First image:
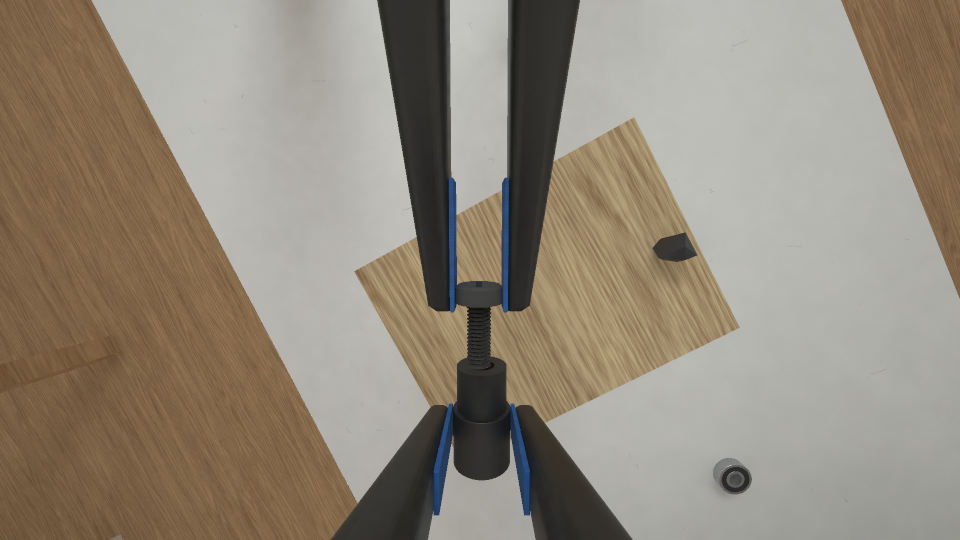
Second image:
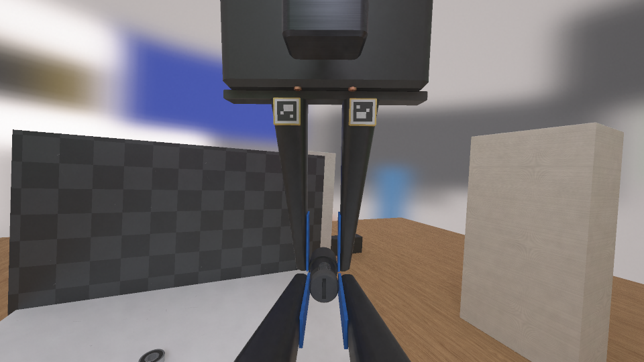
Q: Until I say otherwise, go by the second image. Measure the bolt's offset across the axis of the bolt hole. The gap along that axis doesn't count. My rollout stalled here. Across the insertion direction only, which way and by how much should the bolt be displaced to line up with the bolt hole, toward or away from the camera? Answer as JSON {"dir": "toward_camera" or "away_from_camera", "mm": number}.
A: {"dir": "away_from_camera", "mm": 9.5}
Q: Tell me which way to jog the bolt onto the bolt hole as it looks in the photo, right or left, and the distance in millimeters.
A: Left, 0.9 millimeters
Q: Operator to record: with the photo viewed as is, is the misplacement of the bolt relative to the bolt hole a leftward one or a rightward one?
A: Rightward
